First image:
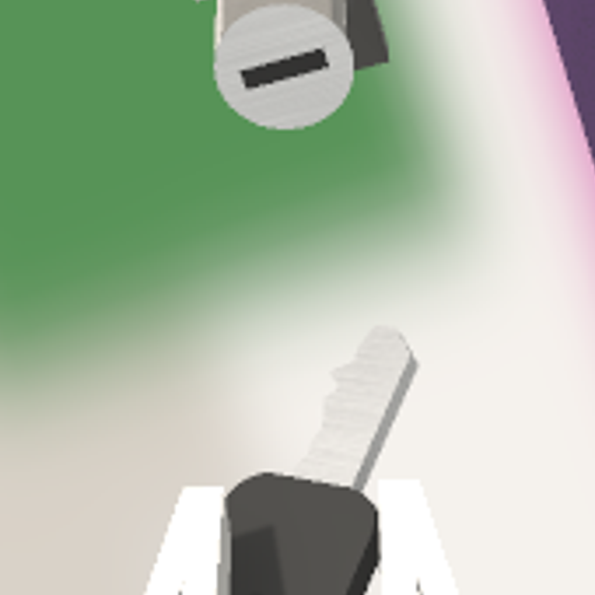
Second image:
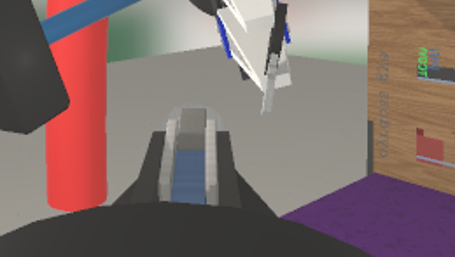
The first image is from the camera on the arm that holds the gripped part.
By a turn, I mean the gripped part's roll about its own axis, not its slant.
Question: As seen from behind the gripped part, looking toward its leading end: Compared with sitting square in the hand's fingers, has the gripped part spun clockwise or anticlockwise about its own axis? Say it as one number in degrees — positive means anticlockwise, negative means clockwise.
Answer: +26
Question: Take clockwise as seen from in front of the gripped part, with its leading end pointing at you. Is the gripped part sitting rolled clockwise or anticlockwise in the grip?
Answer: Clockwise
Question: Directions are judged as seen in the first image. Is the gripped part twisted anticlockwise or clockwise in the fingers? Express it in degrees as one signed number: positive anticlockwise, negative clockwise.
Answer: +26
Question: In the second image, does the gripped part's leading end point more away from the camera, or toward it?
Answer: Toward
